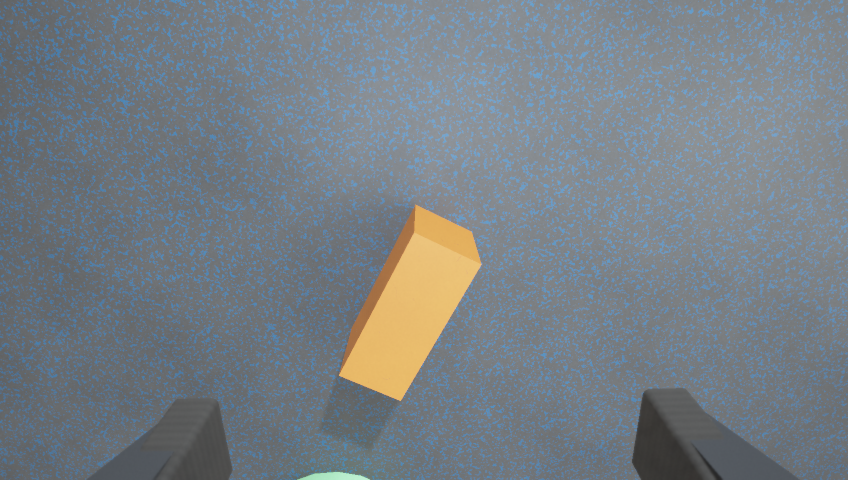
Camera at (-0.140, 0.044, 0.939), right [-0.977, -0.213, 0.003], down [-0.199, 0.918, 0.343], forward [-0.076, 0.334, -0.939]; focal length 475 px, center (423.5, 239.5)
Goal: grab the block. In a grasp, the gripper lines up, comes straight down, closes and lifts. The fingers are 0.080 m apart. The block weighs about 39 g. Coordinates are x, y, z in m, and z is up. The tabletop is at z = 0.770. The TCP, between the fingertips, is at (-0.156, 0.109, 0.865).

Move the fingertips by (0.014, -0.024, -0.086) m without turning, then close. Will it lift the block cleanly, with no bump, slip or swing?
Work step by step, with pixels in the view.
Open fingertips: (286, 193) and (516, 187)
Their height above the table: 0.008 m
Way in: clear.
The fingers overlap it by 0.023 m from their tips.
They meet a corner or a slope.
That's too steep for friction to hold.
Answer: No
